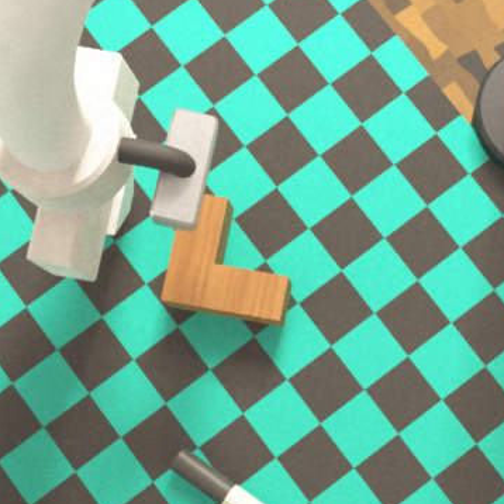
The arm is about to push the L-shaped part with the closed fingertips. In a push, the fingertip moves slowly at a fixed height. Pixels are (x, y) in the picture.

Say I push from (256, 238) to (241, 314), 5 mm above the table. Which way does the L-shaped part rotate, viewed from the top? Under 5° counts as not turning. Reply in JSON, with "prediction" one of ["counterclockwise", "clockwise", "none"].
{"prediction": "clockwise"}
